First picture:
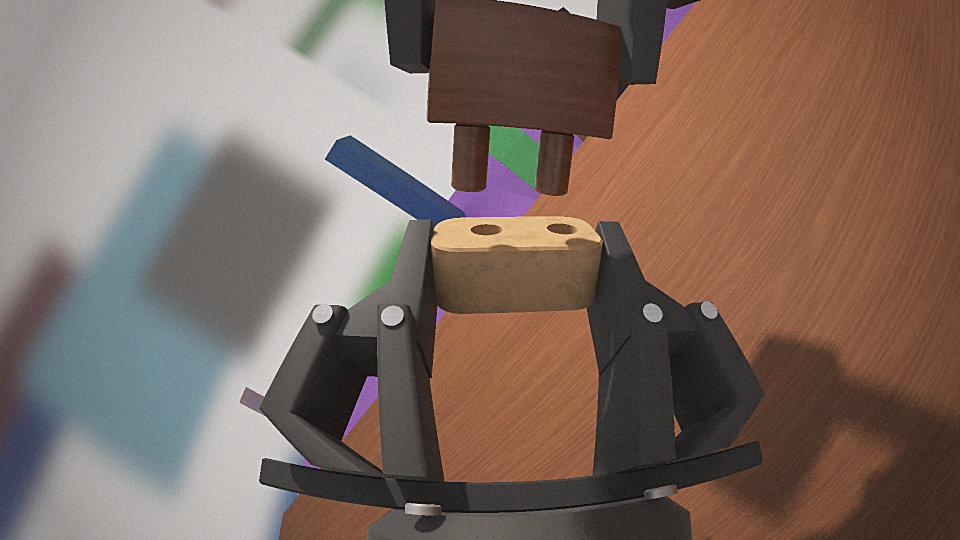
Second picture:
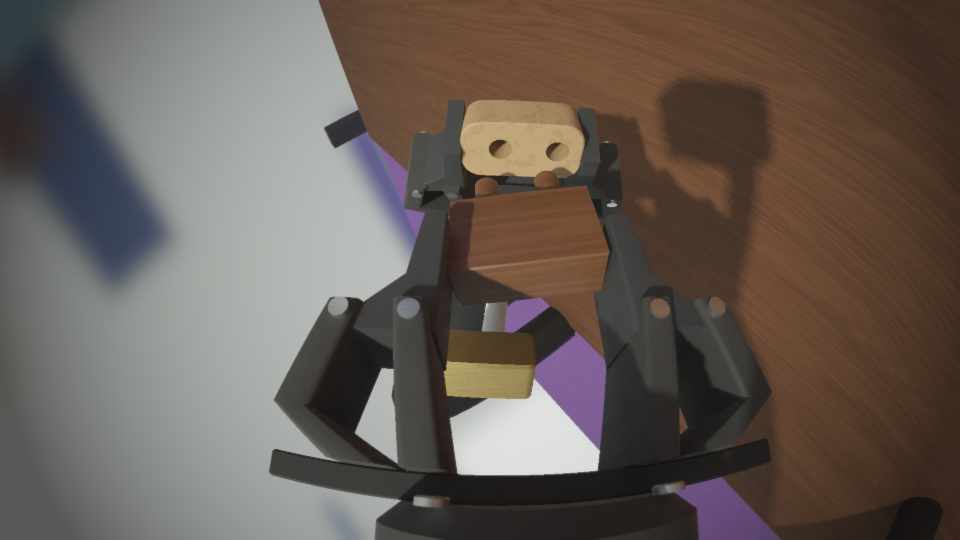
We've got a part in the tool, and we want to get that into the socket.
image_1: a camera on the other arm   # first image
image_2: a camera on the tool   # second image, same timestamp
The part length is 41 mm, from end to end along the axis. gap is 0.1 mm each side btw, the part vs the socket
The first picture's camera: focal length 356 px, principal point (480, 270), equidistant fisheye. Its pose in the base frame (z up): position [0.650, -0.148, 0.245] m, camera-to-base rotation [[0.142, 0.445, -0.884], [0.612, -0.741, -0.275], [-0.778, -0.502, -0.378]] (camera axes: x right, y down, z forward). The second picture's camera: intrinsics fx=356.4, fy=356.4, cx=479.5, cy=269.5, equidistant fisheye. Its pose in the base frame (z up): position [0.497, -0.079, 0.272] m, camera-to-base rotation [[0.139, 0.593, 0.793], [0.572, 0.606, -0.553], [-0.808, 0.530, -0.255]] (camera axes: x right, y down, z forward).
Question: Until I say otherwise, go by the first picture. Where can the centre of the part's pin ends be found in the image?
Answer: (510, 190)
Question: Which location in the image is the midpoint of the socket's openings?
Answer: (524, 228)
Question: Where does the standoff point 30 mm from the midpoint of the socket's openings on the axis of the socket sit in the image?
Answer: (527, 109)
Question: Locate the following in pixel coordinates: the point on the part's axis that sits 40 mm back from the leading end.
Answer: (525, 18)
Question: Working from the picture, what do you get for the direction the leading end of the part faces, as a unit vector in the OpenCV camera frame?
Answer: [-0.07, 0.91, 0.41]
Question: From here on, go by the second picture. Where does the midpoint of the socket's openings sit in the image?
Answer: (529, 150)
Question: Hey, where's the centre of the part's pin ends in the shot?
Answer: (516, 182)
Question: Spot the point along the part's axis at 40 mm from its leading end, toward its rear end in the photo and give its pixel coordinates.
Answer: (529, 279)
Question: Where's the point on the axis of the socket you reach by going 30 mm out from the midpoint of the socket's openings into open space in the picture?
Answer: (532, 210)
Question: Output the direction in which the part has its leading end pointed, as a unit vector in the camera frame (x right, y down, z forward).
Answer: [-0.02, -0.78, 0.62]
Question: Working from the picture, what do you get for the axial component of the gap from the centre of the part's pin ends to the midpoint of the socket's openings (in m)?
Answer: 0.0114 m
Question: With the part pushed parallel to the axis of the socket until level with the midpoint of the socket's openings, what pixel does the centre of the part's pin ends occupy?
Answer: (515, 161)
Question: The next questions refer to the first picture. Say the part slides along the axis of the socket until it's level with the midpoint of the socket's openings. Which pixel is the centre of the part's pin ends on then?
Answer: (510, 236)
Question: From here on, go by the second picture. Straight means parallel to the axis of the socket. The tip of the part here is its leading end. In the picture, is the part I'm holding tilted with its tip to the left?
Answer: Yes
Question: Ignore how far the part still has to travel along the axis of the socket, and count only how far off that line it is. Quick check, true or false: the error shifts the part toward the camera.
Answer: False
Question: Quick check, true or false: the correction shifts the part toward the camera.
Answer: True
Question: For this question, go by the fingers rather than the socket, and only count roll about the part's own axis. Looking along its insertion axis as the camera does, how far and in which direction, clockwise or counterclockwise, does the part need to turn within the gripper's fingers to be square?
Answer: It needs to turn 8° clockwise in the fingers.
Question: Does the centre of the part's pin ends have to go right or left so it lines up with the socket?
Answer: right
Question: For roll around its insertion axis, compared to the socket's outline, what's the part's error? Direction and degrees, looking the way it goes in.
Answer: Counterclockwise 8°
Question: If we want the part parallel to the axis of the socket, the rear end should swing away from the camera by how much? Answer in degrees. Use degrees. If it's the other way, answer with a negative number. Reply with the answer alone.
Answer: +2
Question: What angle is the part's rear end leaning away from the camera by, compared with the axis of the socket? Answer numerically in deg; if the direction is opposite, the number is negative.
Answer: -2
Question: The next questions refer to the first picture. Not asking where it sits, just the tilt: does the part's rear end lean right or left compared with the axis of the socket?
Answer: right
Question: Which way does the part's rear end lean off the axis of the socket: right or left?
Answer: right
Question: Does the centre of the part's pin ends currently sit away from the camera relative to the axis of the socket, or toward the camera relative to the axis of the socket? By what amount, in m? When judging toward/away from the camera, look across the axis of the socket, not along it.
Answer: toward, 0.0057 m
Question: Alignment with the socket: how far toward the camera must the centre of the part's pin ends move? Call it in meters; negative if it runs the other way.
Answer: -0.0057
